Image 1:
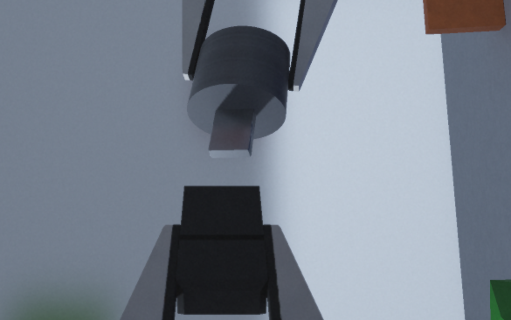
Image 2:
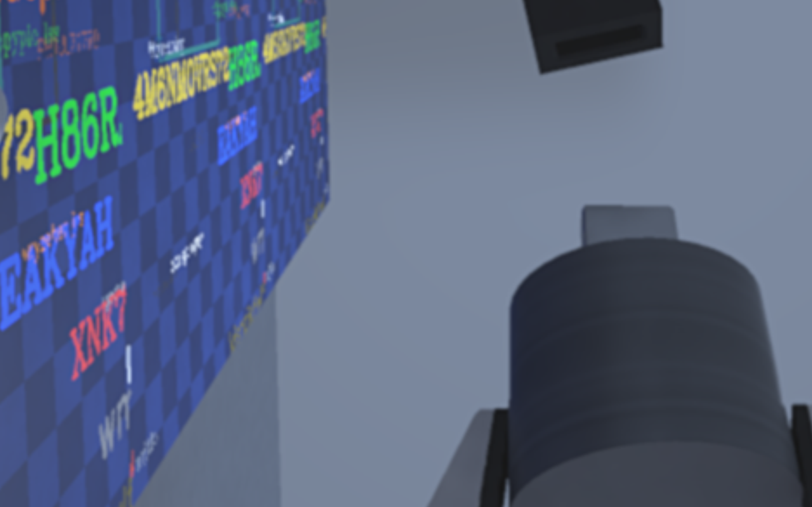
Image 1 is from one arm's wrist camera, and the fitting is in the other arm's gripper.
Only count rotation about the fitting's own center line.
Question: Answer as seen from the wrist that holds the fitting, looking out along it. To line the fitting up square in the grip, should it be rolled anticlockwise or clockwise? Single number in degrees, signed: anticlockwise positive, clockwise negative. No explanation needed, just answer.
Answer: 8

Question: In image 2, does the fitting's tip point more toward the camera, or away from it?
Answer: Away

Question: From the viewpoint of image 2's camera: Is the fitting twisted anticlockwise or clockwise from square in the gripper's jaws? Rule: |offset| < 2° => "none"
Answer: Clockwise
